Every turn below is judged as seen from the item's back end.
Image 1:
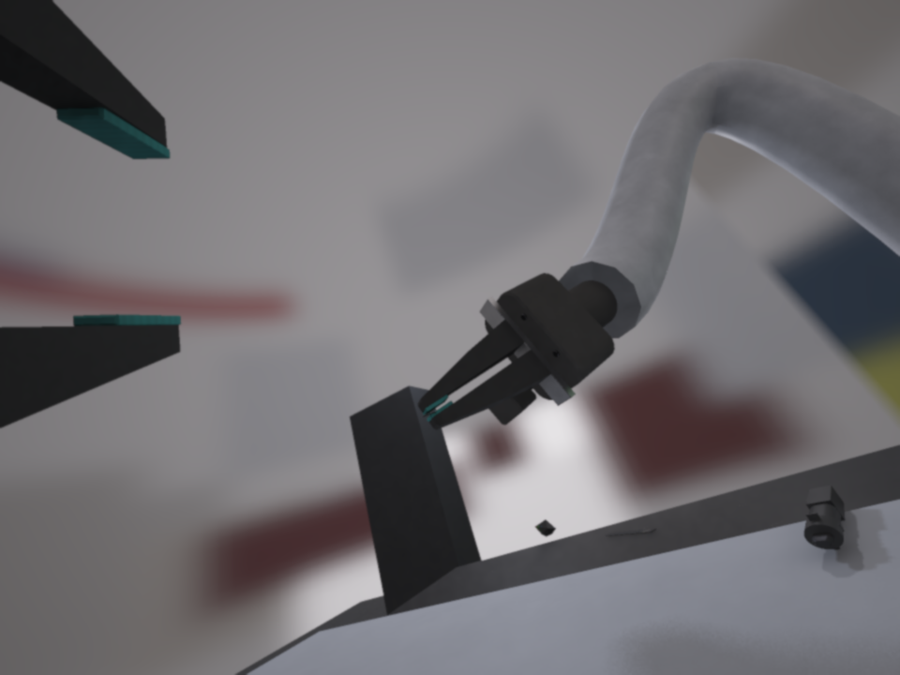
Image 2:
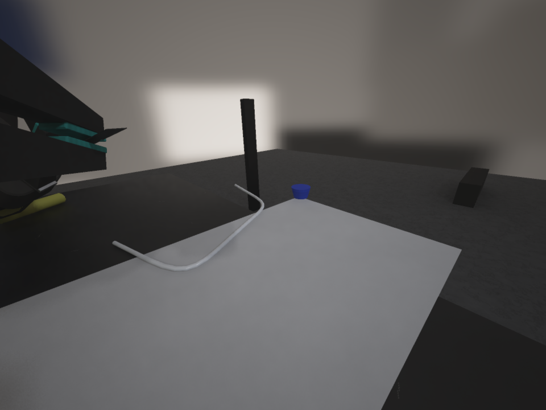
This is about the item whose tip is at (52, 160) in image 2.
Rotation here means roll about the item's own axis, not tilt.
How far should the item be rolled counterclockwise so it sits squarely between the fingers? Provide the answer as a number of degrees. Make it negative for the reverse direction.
-19.0
